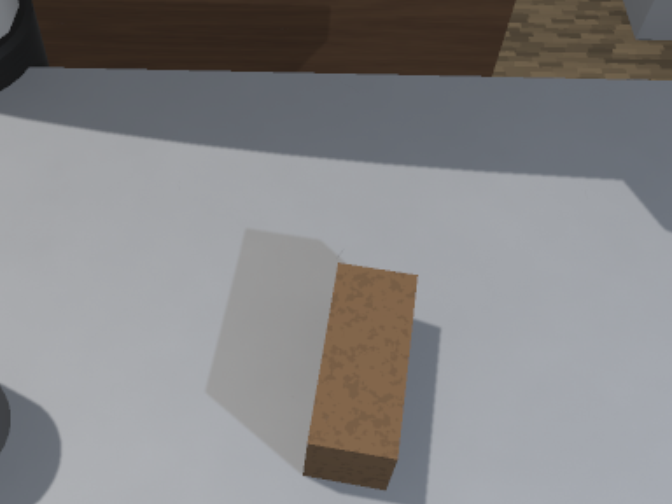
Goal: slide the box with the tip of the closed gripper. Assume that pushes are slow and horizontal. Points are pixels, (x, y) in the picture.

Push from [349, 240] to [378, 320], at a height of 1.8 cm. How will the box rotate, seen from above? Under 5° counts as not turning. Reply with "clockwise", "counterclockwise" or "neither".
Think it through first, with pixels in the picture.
In the picture, it goes mostly down.
The center of mass is at [361, 373]. Projected to the push's height, it's at [362, 369].
The push's line passes right of the center of mass.
Pushing down, right of the center of mass, turns it clockwise.
Answer: clockwise
